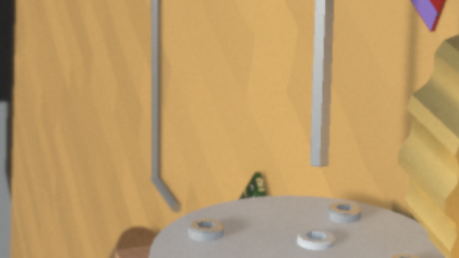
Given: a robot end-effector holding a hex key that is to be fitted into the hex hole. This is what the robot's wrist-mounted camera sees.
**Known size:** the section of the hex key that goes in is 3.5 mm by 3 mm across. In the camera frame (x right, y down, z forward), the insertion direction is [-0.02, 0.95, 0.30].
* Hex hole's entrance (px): (316, 235)
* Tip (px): (319, 164)
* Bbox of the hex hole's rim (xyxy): [305, 231, 326, 239]
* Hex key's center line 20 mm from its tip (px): (323, 46)
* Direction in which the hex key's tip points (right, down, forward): [-0.02, 0.97, 0.24]
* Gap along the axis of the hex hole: 12.8 mm
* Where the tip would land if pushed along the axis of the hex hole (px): (316, 235)

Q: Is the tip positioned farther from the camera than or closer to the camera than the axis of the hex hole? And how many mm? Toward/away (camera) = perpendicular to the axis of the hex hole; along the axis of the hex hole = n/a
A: Farther, 0.1 mm

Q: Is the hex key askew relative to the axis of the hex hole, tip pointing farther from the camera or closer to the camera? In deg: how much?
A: Closer, 3 degrees

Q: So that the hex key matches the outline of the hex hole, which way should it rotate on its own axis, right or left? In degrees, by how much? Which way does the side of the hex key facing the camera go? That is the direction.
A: Hard to tell from this view: somewhere between 7 degrees left and 26 degrees right. A closer look or another angle would help.

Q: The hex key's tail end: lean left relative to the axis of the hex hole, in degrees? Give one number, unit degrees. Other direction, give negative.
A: 0
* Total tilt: 3 degrees
